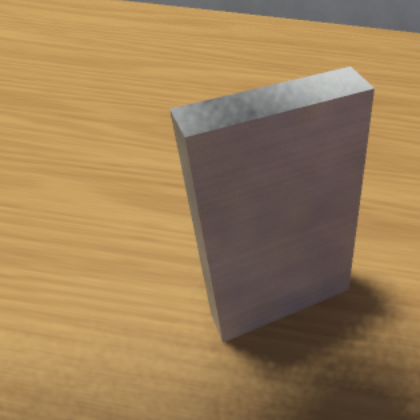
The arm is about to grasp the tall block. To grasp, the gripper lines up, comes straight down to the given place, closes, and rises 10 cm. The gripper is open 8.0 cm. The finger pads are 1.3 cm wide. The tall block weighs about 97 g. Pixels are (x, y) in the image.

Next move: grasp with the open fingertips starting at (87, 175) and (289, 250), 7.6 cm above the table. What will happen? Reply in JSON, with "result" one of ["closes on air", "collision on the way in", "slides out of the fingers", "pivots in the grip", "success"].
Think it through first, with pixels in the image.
Way in: clear.
The fingers overlap it by 3.4 cm from their tips.
They meet a corner or a slope.
That's too steep for friction to hold.
Answer: {"result": "slides out of the fingers"}
